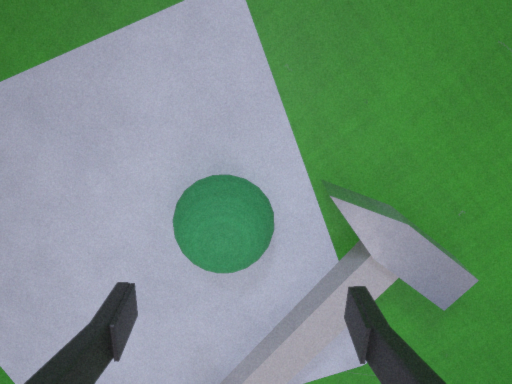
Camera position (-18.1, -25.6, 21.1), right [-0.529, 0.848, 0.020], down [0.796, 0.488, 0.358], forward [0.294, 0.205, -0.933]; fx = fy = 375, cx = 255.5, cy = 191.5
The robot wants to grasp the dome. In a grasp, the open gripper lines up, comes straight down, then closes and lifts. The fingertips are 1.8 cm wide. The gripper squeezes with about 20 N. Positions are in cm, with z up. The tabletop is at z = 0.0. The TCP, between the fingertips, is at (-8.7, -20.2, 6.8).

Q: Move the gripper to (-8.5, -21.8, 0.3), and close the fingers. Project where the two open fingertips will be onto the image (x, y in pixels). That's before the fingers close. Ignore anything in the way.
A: (141, 222) and (297, 225)

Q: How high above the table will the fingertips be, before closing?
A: 0.3 cm

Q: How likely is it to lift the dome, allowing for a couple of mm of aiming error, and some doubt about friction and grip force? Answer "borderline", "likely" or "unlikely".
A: likely

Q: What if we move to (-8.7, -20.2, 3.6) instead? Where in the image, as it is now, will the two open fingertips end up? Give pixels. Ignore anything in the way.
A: (153, 261) and (331, 264)

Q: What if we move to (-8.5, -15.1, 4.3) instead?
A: (232, 311) and (405, 313)

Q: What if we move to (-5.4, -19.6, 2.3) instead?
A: (143, 294) and (303, 296)

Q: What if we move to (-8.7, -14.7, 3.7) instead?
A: (240, 305) and (408, 308)
